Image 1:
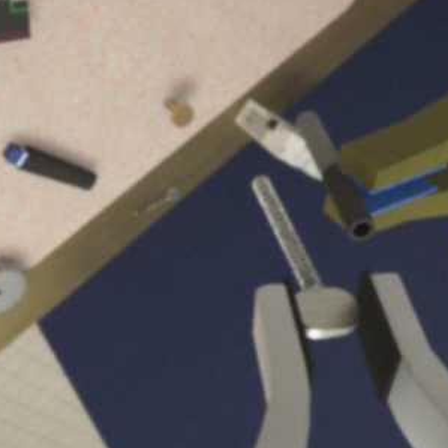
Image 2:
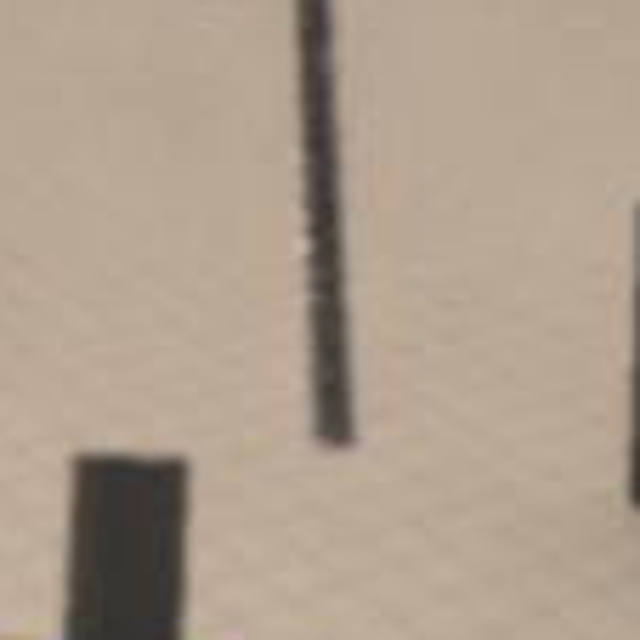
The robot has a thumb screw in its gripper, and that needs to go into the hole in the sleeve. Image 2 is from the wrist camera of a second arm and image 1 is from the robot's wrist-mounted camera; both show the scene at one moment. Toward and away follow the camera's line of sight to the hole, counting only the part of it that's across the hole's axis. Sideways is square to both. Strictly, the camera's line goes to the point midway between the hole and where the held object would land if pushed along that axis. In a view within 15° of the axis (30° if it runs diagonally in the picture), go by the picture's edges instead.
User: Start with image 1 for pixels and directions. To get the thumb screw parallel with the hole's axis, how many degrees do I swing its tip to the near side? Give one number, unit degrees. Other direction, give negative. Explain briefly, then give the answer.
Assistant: Tip at x=260, y=181
30 mm back along its center line: x=308, y=278
If it were straight, that would be at x=291, y=271
The difference has a component of 13.6 px to the far side
At about 3.56 px/mm, that's 13.6 / 3.56 = 3.8 mm
Its rear end leans asin(3.8 / 30) = 7° that way, so its tip points to the near side
=> -7
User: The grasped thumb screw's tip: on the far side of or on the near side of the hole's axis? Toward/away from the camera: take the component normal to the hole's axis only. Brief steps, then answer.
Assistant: Image 1: tip at x=260, y=181, hole at x=362, y=229
Image 2: tip at x=334, y=450, hole at x=131, y=454
Let g be the gap along the axis, d the offset away from image 1's camera, and s the offset to the right in image 1
s ≈ -17.9 mm
In image 1 it looks -20.0 mm out along the axis: 0.71 g + 0.7 d + 0.05 s = -20.0
In image 2 it looks 0.9 mm out along the axis: 1.0 g = 0.9
Solving: g = 0.9 mm, d = -28.2 mm
=> near side
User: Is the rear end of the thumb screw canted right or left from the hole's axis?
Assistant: right
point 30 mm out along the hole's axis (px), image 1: x=406, y=317
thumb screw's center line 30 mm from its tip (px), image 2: x=314, y=32
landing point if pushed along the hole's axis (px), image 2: x=334, y=465
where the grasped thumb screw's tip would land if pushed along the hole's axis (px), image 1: x=259, y=179
